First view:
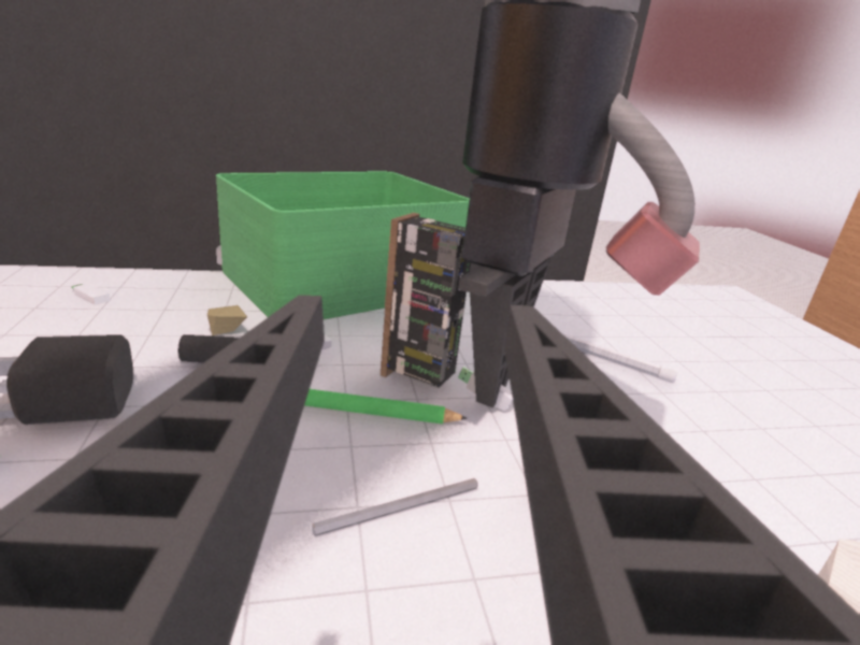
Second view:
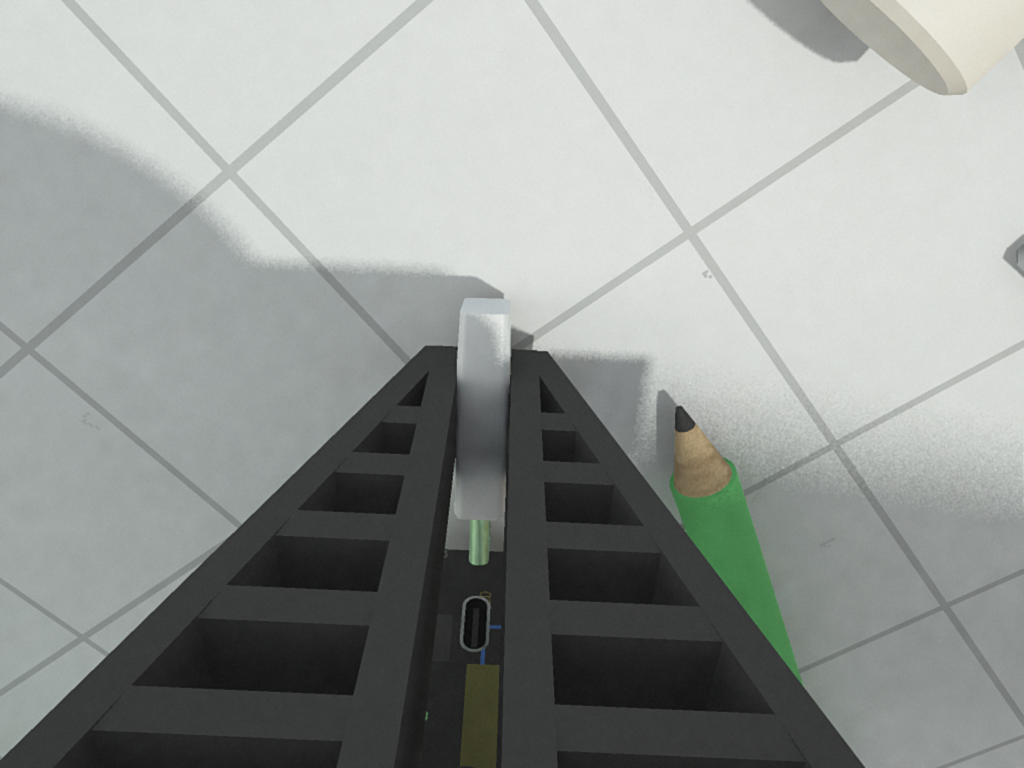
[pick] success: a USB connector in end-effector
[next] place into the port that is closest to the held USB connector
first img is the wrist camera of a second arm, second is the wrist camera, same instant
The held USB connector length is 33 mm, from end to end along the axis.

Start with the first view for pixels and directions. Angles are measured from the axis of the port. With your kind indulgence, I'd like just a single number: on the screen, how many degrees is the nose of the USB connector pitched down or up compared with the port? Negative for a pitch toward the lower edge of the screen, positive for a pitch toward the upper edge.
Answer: +12°

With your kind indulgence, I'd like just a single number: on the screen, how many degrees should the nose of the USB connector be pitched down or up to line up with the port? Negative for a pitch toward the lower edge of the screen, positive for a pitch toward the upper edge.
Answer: -12°

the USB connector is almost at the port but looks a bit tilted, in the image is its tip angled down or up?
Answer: its tip is angled up.

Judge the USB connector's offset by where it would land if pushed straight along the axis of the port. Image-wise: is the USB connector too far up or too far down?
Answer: Too far down

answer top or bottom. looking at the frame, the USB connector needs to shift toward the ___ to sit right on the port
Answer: top

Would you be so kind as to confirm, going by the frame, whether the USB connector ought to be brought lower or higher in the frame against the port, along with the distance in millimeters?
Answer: Higher, 4.8 mm

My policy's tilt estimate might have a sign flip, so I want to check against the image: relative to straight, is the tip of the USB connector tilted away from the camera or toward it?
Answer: The tip is tilted toward the camera.

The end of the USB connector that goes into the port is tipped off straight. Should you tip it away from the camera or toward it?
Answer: away

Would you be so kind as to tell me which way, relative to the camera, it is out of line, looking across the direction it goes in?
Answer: Away from the camera
